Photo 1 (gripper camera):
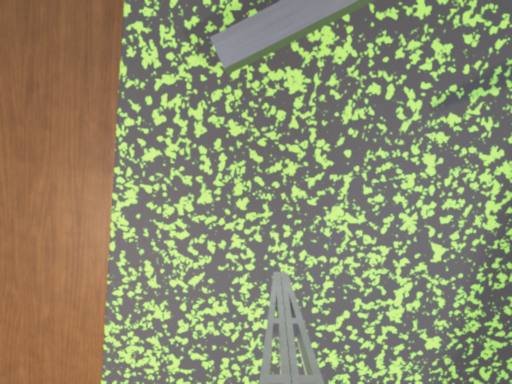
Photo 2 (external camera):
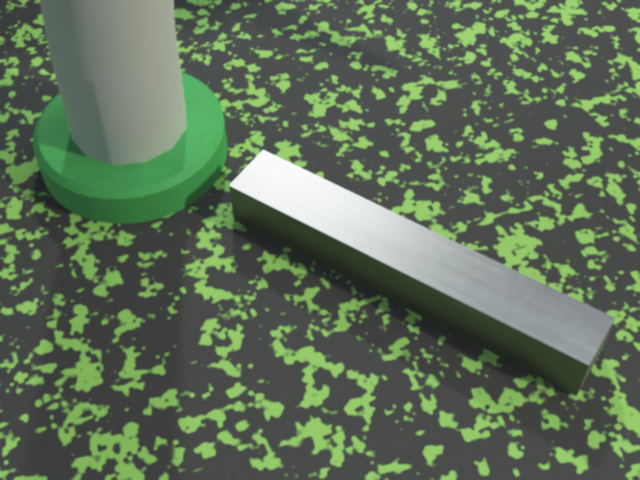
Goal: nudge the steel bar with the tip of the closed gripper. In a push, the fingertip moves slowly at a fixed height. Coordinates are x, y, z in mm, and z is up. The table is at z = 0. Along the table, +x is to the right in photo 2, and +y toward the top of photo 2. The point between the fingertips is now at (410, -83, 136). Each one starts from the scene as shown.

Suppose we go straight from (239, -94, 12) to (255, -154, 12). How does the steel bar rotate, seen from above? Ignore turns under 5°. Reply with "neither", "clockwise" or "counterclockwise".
neither

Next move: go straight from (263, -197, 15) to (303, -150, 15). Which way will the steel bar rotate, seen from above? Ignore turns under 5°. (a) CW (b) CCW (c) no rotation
b

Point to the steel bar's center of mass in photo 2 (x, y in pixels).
(408, 264)

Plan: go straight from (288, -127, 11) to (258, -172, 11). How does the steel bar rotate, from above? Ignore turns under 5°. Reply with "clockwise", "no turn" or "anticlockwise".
clockwise

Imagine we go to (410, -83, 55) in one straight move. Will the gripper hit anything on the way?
No

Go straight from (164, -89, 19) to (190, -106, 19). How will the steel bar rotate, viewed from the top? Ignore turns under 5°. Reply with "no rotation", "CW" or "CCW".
no rotation

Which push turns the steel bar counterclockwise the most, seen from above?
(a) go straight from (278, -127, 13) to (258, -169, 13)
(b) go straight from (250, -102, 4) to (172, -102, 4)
(b)

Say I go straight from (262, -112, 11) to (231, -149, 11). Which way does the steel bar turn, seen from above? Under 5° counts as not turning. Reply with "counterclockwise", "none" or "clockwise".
counterclockwise

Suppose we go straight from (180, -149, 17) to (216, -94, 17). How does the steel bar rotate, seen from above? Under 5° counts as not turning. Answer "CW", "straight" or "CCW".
CW

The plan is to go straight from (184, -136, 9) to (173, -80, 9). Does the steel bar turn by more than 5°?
Yes.

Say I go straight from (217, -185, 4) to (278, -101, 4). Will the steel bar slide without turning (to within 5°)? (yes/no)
no

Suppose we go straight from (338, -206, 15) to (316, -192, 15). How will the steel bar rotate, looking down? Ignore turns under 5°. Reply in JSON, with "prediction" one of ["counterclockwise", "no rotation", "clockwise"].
{"prediction": "no rotation"}

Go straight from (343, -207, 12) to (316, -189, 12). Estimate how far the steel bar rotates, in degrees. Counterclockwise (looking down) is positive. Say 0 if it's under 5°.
0

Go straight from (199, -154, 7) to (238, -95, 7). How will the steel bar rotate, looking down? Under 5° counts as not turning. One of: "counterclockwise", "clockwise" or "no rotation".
clockwise
